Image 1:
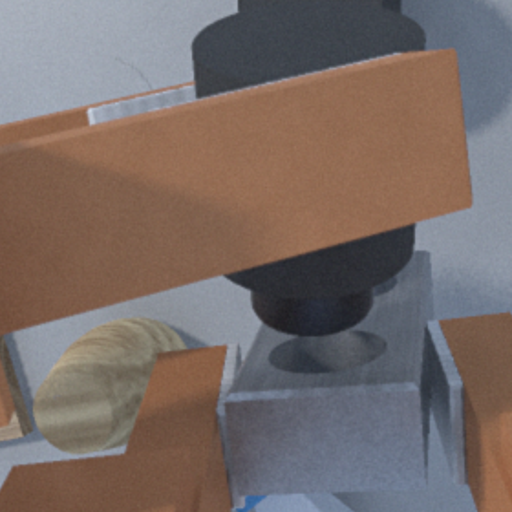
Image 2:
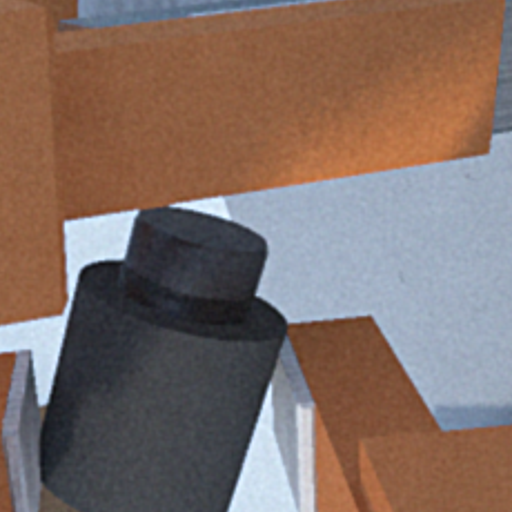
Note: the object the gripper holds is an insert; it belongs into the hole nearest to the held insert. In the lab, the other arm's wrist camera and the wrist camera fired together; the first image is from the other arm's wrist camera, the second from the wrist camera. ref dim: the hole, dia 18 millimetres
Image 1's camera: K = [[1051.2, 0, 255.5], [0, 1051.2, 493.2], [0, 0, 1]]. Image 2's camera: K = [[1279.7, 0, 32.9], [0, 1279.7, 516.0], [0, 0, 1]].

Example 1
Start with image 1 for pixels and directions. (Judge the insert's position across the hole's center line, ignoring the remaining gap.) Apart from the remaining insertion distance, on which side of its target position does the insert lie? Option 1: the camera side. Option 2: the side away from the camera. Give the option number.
1
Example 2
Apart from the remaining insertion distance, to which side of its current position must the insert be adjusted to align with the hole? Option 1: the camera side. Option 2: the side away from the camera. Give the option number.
2
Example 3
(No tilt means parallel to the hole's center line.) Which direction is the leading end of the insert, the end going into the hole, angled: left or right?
left
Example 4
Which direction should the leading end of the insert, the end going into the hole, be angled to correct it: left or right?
right
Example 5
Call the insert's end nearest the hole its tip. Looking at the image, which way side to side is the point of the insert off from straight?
Left
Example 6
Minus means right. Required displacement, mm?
-1.4 mm
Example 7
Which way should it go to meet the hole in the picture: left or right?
Right
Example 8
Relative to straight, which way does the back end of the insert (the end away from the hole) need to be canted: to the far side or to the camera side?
Far side
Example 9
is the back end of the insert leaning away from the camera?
no
